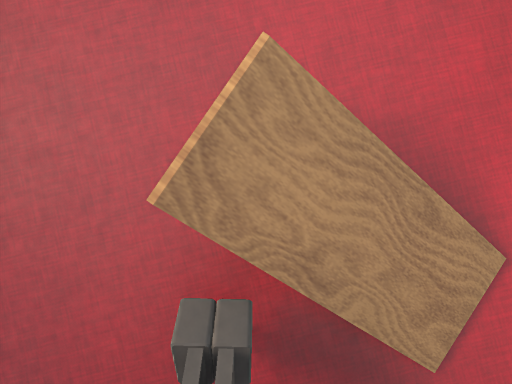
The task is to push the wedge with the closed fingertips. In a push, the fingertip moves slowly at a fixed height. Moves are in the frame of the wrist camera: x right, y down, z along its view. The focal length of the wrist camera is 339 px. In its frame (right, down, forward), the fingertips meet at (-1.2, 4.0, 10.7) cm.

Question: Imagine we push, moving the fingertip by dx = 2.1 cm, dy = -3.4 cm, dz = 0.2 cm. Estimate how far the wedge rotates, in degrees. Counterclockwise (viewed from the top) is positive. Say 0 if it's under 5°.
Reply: -10

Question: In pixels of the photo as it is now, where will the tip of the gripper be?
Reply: (285, 211)
